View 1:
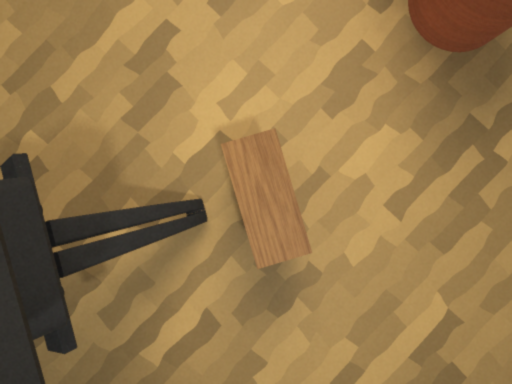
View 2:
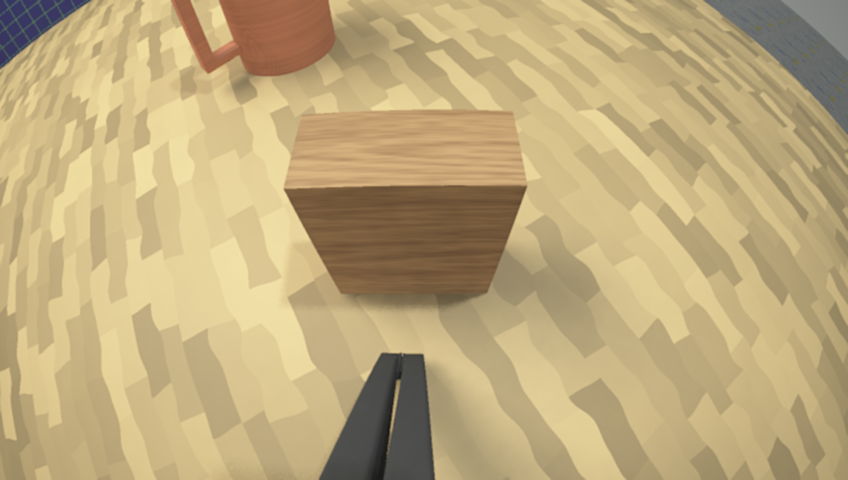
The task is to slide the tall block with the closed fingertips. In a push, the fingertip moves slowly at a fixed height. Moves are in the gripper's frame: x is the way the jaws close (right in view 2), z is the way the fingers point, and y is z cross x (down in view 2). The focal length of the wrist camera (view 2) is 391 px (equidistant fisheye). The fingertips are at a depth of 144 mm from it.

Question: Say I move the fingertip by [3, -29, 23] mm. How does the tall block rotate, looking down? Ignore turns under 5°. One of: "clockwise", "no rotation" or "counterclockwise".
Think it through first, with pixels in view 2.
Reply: The push goes from [402, 357] to [412, 268].
In view 2, it goes mostly up.
The center of mass is at [410, 218]. Projected to the push's height, it's at [413, 259].
The push's line passes through the center of mass.
Pushing up, through the center of mass, slides it with almost no turn.
Answer: no rotation

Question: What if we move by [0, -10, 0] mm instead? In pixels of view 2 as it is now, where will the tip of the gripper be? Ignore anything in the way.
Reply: [402, 334]
